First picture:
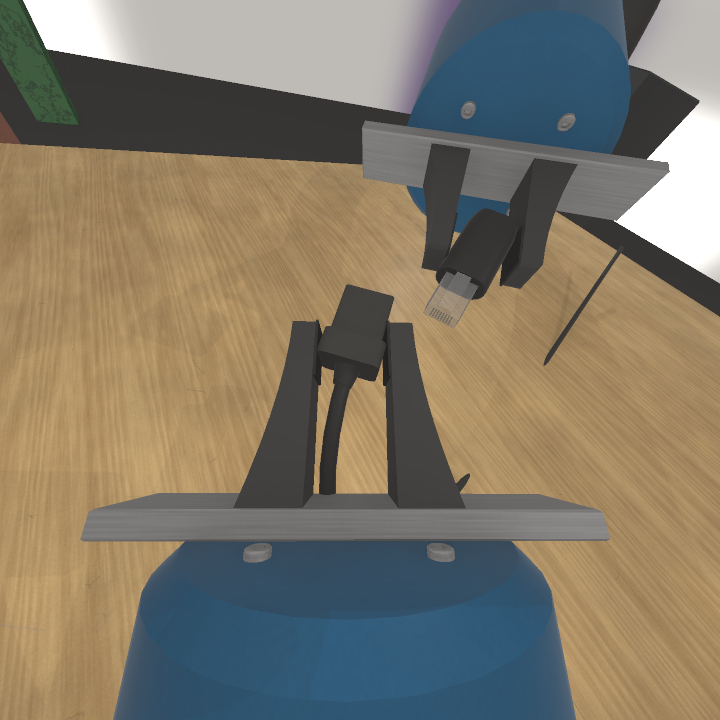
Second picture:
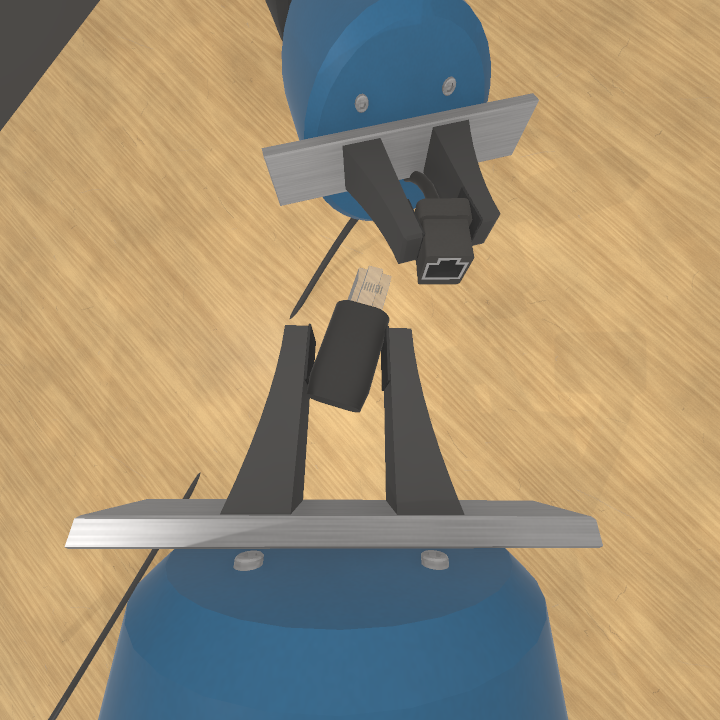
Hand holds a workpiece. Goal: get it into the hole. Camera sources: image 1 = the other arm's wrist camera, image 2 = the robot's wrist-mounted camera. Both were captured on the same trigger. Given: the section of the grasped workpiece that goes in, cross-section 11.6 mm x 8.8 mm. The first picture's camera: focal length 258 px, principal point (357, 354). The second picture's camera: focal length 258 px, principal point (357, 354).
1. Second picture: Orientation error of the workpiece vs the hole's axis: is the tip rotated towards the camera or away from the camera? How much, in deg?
Away, 4.1 degrees

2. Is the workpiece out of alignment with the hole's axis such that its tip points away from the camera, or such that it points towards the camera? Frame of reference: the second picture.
Away

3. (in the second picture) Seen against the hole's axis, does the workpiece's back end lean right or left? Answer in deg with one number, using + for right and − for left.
-15.3

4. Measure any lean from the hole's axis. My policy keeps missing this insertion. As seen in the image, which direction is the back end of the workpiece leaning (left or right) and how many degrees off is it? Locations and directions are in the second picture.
Left, 15.3 degrees

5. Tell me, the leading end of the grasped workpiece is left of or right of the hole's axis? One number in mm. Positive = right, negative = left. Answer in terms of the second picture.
-24.1

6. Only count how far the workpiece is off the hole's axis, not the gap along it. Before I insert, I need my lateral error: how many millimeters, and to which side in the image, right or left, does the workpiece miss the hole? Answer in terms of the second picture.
24.1 mm, left

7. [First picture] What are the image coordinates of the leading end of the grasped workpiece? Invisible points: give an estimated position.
(440, 316)

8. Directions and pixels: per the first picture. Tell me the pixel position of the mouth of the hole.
(368, 302)

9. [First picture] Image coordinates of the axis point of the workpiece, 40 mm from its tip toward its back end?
(487, 236)

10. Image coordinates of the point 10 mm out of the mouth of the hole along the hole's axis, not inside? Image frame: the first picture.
(376, 278)

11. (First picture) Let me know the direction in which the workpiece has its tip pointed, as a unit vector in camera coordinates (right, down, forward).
[-0.53, 0.80, -0.28]

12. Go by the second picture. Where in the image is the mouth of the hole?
(444, 271)

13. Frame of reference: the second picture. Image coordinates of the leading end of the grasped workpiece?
(374, 277)

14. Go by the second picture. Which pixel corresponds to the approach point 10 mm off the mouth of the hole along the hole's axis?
(447, 295)

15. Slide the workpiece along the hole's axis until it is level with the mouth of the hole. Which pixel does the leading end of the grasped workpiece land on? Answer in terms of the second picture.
(374, 272)

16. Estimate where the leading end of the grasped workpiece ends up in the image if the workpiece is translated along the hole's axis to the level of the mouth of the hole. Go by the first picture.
(439, 321)

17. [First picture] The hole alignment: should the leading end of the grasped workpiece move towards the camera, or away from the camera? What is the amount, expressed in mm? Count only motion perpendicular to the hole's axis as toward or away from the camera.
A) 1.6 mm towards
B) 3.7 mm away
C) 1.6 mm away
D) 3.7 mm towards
A

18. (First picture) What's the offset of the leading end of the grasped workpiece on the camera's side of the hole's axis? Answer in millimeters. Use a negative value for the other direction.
-1.6
